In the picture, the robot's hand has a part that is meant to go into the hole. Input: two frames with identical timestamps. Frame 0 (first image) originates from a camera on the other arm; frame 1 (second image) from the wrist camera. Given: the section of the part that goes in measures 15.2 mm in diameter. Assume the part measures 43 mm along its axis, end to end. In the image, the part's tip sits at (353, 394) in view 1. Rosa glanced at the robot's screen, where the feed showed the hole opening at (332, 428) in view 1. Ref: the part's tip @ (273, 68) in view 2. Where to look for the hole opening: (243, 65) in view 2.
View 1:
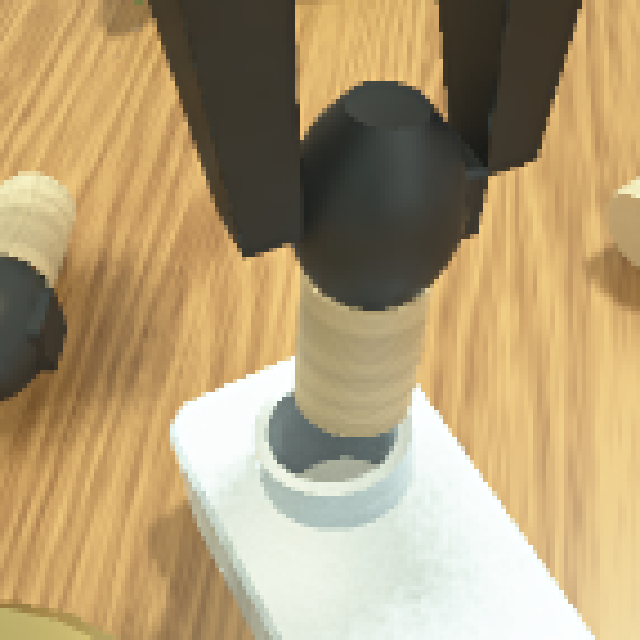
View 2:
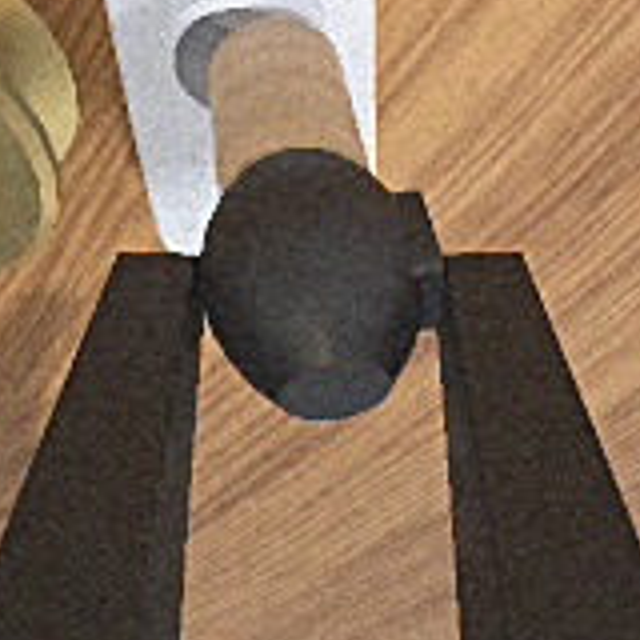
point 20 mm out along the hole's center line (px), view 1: (318, 320)
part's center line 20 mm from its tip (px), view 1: (367, 274)
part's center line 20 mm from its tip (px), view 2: (296, 193)
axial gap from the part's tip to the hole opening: 2.7 mm
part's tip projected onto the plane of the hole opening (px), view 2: (274, 54)
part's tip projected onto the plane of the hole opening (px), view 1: (354, 407)
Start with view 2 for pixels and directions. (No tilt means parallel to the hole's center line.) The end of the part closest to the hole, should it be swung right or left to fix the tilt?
It should be swung right.
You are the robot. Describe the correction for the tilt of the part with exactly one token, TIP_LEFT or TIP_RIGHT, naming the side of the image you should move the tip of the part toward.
TIP_RIGHT
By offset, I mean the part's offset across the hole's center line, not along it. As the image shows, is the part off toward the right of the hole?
Yes
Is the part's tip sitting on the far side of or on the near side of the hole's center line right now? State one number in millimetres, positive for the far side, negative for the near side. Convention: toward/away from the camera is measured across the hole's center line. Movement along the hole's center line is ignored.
-2.2
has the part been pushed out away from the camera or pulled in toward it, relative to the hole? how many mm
pulled in toward the camera, 2.2 mm
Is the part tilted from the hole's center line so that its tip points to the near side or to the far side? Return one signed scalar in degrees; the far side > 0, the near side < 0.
1
